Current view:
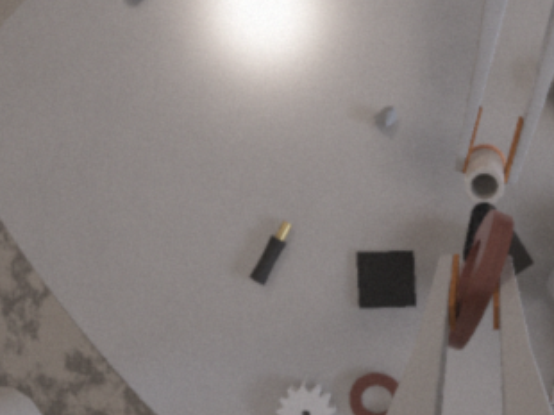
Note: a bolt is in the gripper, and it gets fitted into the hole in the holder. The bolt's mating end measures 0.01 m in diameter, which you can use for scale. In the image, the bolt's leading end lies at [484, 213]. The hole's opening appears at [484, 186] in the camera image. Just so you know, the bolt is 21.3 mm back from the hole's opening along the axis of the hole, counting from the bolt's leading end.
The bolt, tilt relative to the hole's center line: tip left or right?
Right
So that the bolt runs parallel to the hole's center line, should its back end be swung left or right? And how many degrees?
Right, 3 deg
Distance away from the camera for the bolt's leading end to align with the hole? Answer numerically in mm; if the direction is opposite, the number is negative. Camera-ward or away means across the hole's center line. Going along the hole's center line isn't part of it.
-2
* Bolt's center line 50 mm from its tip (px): [474, 283]
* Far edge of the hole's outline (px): [484, 199]
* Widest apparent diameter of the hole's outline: 28 px
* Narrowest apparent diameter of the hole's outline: 26 px
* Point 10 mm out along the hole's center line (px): [484, 195]
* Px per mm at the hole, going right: 2.5
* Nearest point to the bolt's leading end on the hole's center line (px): [484, 207]
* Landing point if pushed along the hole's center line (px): [484, 192]
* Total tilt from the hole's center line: 3 deg
